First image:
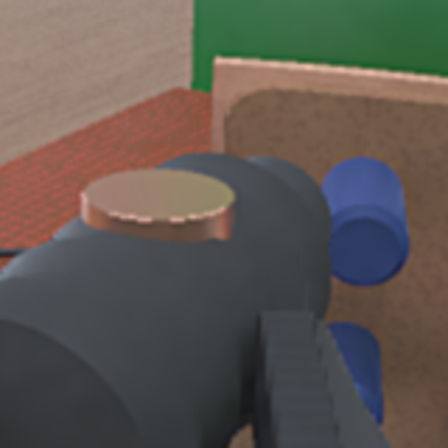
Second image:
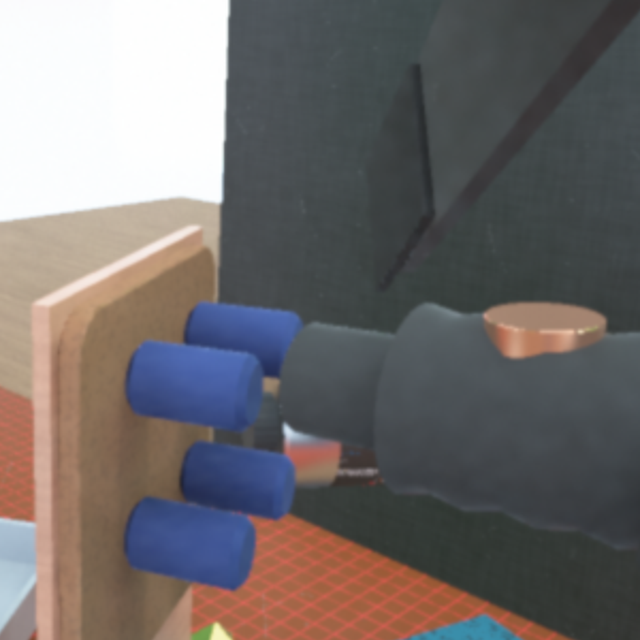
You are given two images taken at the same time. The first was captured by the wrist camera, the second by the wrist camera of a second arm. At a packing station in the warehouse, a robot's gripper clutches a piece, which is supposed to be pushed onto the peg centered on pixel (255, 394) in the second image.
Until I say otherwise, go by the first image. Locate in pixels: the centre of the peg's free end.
(364, 250)
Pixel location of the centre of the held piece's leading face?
(270, 218)
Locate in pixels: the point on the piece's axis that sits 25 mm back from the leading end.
(216, 268)
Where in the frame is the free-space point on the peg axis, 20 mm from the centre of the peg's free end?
(366, 299)
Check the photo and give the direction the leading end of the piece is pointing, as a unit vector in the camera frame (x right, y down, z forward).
[0.42, -0.46, 0.79]
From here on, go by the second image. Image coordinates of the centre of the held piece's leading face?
(306, 378)
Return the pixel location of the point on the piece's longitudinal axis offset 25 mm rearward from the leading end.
(421, 399)
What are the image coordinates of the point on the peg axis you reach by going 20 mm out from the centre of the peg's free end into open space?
(340, 407)
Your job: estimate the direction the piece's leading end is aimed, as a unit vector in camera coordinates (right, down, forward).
[-0.78, -0.12, 0.61]
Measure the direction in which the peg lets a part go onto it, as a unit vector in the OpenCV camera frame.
[-0.93, -0.11, 0.36]
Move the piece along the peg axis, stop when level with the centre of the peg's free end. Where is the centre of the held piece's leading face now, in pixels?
(232, 367)
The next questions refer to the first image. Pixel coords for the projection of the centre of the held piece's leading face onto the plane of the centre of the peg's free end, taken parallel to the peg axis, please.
(275, 184)
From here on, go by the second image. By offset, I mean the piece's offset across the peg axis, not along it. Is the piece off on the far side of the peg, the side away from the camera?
No
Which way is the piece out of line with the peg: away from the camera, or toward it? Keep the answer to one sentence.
It is out of line toward the camera.
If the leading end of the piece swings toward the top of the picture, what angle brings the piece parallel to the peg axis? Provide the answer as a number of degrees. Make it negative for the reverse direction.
-2
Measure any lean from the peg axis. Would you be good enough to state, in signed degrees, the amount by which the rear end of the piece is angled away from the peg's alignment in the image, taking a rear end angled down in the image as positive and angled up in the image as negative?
+2°
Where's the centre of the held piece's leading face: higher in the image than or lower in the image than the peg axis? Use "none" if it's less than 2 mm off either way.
Higher
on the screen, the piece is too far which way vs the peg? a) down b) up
b
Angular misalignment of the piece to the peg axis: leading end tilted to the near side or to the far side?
Far side
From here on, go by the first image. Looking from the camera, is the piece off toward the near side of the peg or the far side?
Near side
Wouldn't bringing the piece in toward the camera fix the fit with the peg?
No
